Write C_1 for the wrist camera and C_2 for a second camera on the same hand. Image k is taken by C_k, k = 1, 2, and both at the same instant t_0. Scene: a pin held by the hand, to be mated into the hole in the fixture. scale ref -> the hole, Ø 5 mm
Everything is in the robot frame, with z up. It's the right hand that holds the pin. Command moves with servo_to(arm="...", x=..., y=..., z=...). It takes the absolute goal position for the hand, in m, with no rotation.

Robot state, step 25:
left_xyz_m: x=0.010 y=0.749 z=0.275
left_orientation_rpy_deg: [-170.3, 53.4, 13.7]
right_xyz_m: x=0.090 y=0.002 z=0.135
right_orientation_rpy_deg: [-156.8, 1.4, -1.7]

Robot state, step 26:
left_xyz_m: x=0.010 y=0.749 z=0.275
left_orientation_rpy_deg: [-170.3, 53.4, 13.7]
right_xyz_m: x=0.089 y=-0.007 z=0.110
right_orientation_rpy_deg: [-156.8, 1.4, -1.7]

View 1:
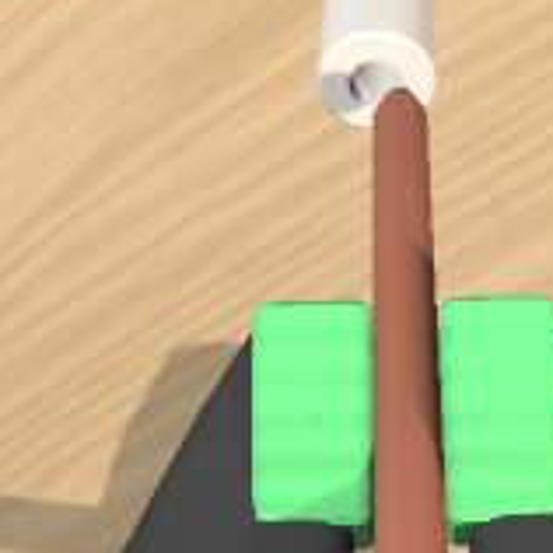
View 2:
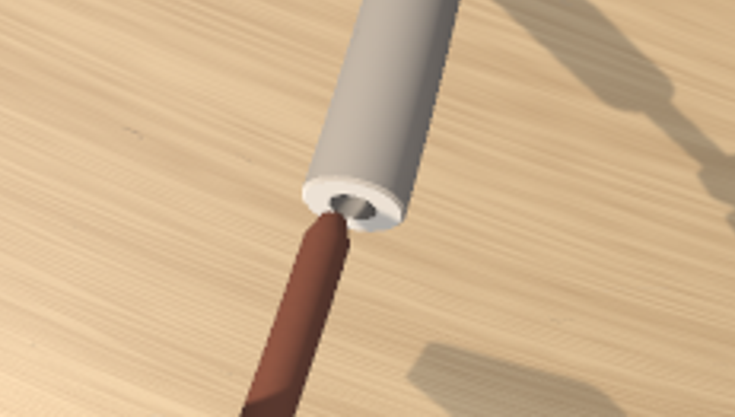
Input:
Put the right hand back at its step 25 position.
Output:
servo_to(arm="right", x=0.090, y=0.002, z=0.135)

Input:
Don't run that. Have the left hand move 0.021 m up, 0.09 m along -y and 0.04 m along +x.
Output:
servo_to(arm="left", x=0.050, y=0.659, z=0.296)
